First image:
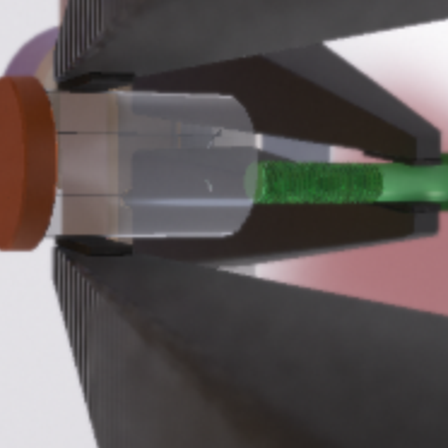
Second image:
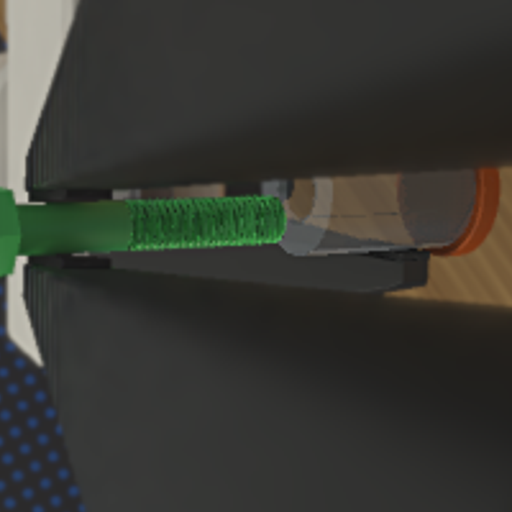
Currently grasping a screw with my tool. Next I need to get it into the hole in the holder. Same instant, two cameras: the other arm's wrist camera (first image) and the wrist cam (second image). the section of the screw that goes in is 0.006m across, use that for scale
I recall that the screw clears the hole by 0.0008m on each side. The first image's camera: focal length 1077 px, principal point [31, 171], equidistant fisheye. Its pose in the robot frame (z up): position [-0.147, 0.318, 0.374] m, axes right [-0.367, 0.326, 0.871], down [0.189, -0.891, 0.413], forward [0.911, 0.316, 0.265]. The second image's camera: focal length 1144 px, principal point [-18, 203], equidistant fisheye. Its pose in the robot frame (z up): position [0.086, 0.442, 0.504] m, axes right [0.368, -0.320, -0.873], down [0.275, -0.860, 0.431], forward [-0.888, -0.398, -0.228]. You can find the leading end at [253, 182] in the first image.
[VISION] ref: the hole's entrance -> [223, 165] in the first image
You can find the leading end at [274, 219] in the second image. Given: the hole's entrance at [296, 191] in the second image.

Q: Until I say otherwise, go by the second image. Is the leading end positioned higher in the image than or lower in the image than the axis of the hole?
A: lower

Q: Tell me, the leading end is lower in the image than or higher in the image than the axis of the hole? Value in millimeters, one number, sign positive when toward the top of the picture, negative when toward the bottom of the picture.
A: -3.6

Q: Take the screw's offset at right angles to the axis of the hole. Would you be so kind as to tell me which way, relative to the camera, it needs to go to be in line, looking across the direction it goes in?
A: Away from the camera

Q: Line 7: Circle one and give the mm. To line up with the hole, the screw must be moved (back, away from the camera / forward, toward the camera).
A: Back, away from the camera, 12.5 mm

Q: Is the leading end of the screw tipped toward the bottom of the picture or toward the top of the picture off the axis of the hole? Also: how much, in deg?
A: 0 degrees
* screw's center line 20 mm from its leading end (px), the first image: [368, 182]
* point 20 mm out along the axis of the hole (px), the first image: [354, 166]
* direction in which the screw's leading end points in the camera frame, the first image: [-0.95, -0.01, -0.30]
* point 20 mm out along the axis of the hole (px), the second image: [166, 194]
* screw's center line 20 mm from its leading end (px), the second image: [127, 225]
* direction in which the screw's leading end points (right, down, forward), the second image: [0.95, -0.03, 0.30]
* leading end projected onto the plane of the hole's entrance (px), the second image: [349, 216]
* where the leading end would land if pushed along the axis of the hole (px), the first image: [180, 181]
